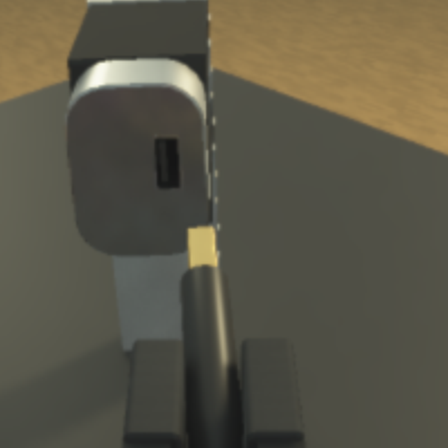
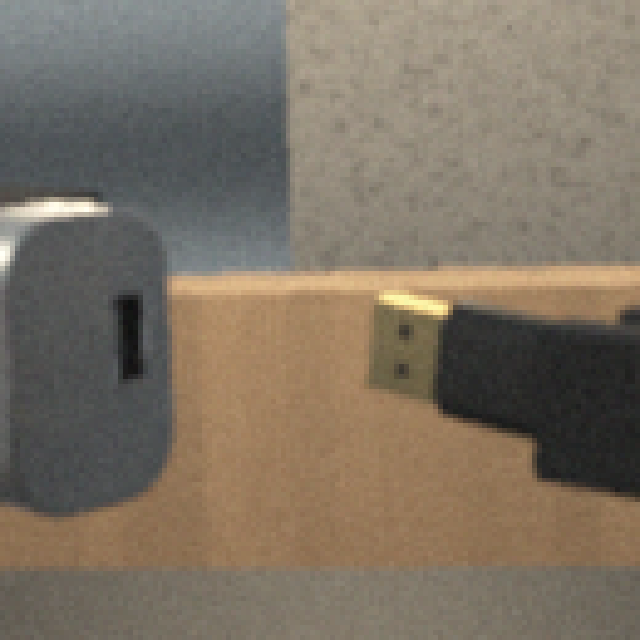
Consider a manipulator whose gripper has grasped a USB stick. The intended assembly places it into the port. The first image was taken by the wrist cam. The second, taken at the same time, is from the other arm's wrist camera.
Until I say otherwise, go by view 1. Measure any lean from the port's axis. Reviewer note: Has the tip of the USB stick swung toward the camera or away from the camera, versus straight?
The tip has swung 5° toward the camera.
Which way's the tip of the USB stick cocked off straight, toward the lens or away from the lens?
Toward
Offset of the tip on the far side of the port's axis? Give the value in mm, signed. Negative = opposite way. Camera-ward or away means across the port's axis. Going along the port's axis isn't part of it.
-4
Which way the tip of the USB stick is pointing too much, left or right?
It points too much to the left.
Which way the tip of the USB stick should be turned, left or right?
It should be turned to the right.
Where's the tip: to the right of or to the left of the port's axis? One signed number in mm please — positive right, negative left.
+7
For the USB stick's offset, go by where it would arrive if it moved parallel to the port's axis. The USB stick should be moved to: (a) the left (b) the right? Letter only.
a
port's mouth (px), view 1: (167, 163)
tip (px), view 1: (200, 253)
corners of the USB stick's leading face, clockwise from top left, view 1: (187, 227), (213, 226), (213, 278), (189, 279)
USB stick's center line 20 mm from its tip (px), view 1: (206, 330)
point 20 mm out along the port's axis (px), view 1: (163, 208)
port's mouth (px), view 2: (129, 338)
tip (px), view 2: (380, 340)
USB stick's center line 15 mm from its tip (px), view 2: (472, 362)
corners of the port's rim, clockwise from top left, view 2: (113, 297), (141, 292), (144, 378), (117, 384)
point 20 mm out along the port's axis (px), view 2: (224, 353)
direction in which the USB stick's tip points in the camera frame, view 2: [-0.70, -0.23, 0.68]
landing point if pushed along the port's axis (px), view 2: (167, 311)
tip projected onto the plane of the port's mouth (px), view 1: (201, 150)
